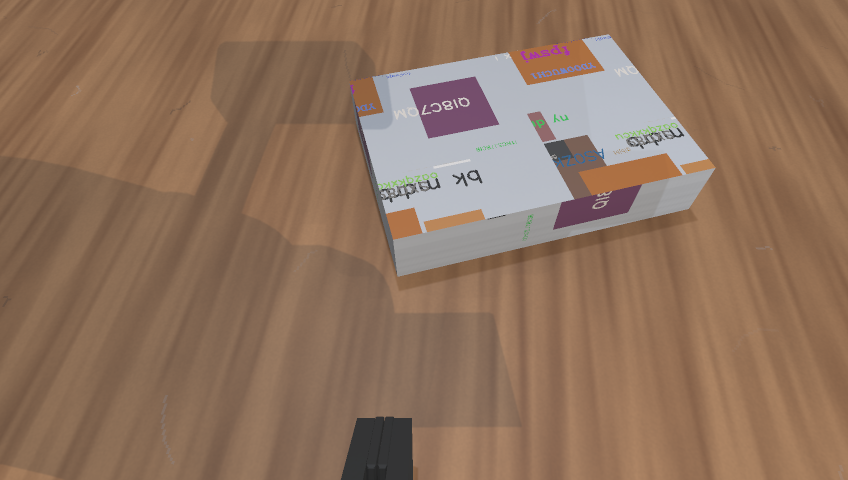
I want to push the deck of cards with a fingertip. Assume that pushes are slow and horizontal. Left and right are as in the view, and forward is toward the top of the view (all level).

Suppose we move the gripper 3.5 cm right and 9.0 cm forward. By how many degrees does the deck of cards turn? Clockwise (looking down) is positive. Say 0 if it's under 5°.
15
